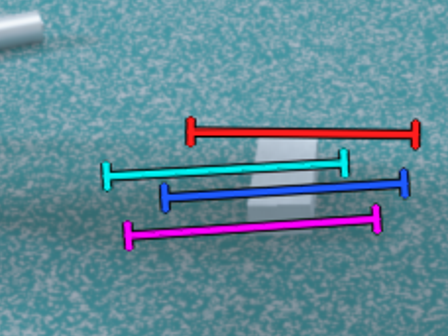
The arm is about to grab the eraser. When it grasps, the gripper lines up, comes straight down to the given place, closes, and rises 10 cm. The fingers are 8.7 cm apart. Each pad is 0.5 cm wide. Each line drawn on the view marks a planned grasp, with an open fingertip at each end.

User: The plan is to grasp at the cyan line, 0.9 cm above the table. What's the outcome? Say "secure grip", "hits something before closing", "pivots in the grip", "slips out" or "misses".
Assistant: secure grip
